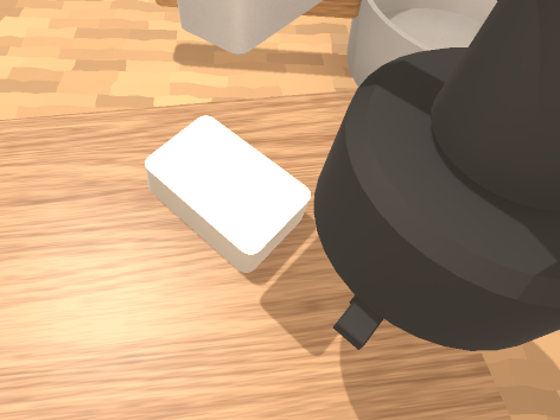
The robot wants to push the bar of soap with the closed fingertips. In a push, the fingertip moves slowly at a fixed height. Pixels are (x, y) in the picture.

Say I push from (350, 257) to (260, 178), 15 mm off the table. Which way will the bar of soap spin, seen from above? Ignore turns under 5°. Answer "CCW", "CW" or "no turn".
CCW
